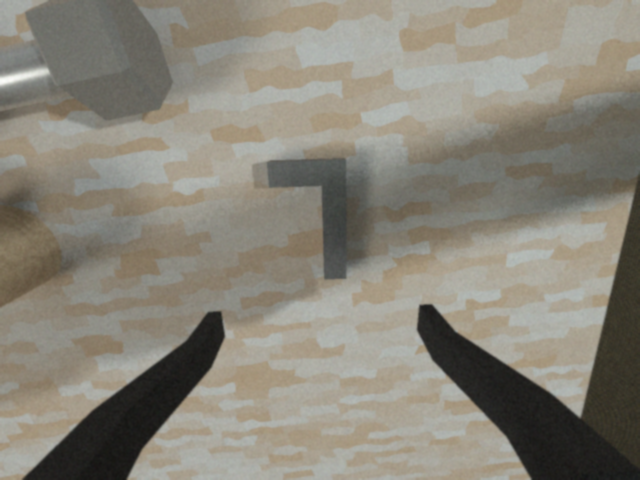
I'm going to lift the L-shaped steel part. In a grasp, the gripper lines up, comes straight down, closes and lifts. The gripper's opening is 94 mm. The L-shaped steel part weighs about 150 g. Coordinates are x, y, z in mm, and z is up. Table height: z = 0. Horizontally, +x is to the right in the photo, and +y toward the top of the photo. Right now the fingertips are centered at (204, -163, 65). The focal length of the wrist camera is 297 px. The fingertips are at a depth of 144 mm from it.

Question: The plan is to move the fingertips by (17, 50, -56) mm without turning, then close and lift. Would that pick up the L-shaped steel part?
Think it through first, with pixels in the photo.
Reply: Open fingertips: (268, 197) and (424, 192)
Their height above the table: 9 mm
Way in: clear.
The fingers overlap it by 4 mm from their tips.
Width at the pads: 15 mm
Once gripped, the pads press on it head-on.
Weight: about 150 g
Center of mass: (323, 207), 10 mm horizontally from the middle of where it's gripped
The pads can hold that.
Answer: Yes.

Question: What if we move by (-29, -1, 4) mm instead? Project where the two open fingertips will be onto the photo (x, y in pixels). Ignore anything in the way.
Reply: (158, 331) and (359, 325)

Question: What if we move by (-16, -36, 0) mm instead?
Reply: (199, 381) and (379, 375)

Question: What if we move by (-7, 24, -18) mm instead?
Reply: (214, 263) and (398, 257)

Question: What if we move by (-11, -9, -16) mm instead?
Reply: (213, 320) and (385, 314)

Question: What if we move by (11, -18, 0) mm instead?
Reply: (249, 354) and (434, 348)

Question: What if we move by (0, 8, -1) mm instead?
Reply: (222, 308) and (419, 302)

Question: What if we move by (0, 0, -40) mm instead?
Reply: (242, 284) and (396, 279)
